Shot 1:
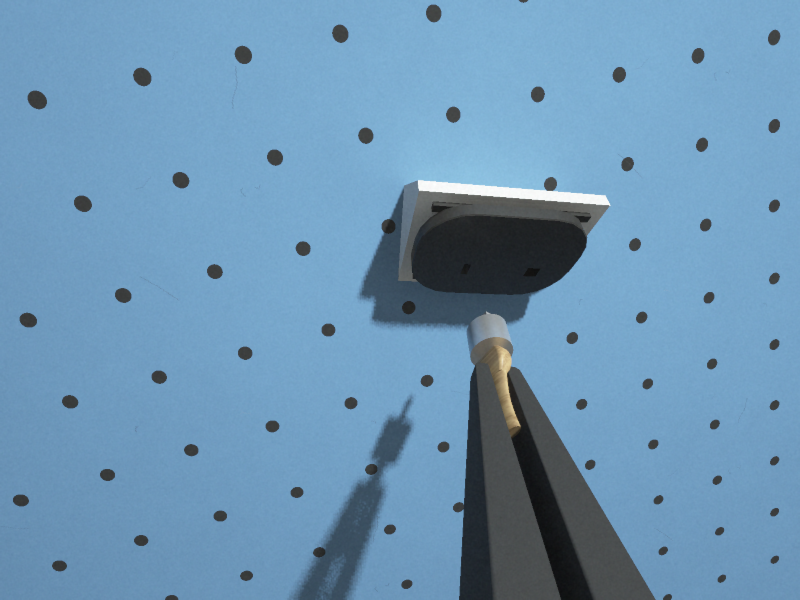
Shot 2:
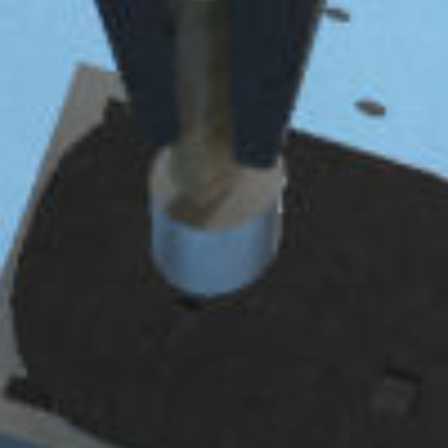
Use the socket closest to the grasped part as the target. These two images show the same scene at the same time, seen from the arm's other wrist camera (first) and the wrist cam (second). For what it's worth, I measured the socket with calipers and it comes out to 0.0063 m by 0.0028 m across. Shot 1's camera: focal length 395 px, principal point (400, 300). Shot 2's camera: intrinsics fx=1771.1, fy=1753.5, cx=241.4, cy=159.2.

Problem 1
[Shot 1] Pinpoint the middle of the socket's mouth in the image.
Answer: (465, 269)
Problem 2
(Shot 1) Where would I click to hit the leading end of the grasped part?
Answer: (483, 317)
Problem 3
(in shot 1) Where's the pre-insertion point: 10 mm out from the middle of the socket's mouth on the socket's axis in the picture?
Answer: (469, 289)
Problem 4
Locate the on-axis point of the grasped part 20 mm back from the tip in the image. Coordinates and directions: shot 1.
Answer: (492, 356)
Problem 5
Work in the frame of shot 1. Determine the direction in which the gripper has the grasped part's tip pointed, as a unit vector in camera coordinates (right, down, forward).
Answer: [0.03, -0.59, 0.81]
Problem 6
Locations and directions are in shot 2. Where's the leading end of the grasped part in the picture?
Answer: (214, 276)
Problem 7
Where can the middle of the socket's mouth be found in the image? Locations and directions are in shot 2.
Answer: (181, 323)
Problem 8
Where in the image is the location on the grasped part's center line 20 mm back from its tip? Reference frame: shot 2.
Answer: (217, 168)
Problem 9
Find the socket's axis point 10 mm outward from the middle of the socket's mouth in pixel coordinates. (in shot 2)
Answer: (184, 307)
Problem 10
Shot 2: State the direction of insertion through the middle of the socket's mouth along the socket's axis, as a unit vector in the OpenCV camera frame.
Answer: [-0.06, 0.29, 0.96]
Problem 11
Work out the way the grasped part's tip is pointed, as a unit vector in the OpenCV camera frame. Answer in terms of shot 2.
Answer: [-0.03, 0.61, 0.80]
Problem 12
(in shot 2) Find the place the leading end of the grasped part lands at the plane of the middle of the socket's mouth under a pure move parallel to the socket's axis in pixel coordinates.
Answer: (205, 317)
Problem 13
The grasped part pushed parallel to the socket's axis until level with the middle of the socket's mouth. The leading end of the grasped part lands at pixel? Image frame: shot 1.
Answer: (473, 266)
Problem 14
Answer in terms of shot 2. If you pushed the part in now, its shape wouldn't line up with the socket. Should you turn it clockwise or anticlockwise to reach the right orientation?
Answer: Turn it anticlockwise.
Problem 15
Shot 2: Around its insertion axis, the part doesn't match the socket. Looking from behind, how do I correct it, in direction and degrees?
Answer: Counter-clockwise by 22°
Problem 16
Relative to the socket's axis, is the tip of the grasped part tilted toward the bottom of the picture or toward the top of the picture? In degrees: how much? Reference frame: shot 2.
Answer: Down, 21°
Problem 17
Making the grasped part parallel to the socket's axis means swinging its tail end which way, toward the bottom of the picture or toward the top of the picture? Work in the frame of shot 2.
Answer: Down
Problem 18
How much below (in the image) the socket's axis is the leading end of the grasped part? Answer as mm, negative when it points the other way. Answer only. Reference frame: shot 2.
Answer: -0.8
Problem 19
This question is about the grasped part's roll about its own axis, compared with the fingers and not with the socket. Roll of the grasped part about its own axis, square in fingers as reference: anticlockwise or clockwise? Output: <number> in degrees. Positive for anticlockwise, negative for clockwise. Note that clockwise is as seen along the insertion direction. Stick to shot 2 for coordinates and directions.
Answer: -22
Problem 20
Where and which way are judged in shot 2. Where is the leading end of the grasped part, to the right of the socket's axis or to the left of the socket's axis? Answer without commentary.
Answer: Right
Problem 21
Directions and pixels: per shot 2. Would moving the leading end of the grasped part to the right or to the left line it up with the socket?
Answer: Left
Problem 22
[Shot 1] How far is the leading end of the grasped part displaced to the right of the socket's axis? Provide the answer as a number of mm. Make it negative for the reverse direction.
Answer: 3.0
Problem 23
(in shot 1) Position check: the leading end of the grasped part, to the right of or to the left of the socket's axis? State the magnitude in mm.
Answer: Right, 3.0 mm
